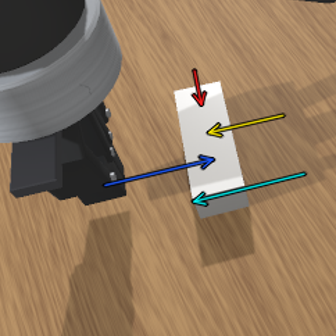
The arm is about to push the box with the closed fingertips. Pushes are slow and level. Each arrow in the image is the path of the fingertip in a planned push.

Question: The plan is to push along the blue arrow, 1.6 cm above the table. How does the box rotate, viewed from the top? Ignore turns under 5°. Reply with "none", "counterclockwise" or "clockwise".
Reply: counterclockwise
